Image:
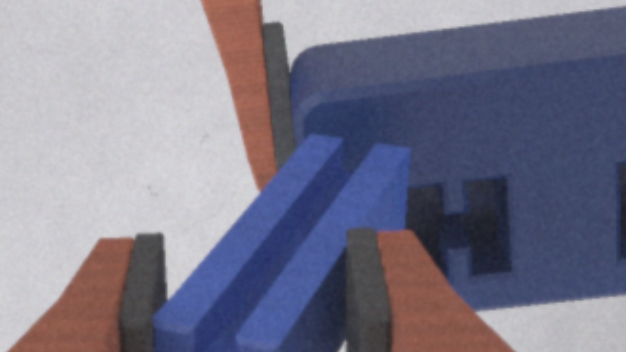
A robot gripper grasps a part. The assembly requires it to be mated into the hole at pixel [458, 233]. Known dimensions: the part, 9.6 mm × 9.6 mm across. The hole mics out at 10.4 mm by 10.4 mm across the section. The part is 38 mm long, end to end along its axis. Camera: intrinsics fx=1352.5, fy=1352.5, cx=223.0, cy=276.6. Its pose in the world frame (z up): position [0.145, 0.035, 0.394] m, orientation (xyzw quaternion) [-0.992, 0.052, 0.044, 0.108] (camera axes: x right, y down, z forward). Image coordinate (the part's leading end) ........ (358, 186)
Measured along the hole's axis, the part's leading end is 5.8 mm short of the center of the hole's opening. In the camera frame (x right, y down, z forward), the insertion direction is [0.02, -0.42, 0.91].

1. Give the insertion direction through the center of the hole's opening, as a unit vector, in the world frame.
[0.00, 0.61, -0.79]

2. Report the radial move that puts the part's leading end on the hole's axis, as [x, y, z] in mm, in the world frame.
[9.7, -6.8, -5.2]

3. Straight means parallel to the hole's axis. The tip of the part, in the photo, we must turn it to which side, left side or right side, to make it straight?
left

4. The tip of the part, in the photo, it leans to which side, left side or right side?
right

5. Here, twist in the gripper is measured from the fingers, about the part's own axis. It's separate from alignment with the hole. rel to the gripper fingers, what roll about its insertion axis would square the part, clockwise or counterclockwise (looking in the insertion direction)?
counterclockwise

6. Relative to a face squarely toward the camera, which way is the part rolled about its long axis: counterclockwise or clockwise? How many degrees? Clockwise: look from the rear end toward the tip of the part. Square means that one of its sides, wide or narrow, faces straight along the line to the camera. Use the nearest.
Counterclockwise, 29 degrees

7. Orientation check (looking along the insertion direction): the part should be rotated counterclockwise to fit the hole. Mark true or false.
True

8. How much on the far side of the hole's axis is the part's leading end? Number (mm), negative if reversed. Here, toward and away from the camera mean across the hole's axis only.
-10.1

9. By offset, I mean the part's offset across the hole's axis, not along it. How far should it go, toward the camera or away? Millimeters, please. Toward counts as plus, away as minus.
-10.1 mm
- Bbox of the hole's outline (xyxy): [403, 180, 512, 283]
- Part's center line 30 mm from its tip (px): (251, 337)
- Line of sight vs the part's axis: 28 degrees
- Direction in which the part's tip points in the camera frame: [0.36, -0.44, 0.82]
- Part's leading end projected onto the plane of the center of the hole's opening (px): (354, 165)
